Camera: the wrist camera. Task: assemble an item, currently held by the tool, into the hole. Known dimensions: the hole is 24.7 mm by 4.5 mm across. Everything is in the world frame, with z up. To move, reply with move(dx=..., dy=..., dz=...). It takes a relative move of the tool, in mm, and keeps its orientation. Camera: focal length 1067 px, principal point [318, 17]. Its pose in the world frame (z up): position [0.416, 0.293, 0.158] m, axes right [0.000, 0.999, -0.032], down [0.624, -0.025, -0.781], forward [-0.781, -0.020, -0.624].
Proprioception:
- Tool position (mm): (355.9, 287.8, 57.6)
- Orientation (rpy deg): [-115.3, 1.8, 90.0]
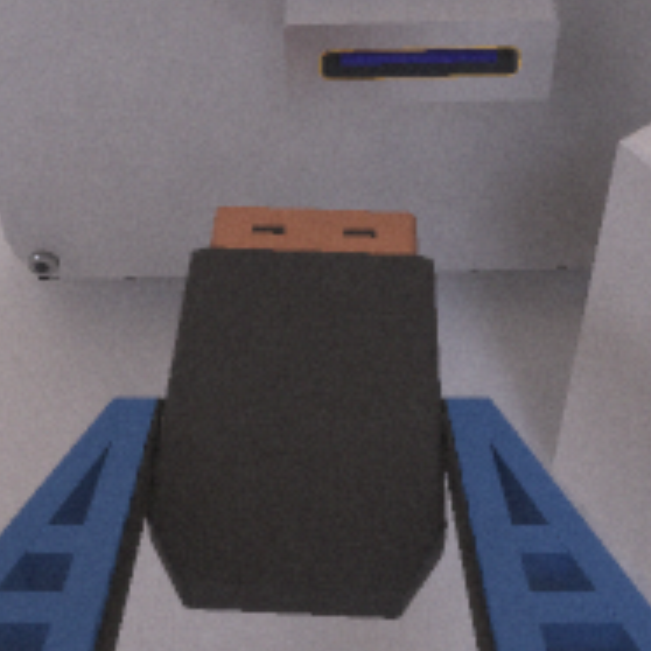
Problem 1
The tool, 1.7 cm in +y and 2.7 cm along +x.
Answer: move(dx=27.0, dy=17.0, dz=0.0)
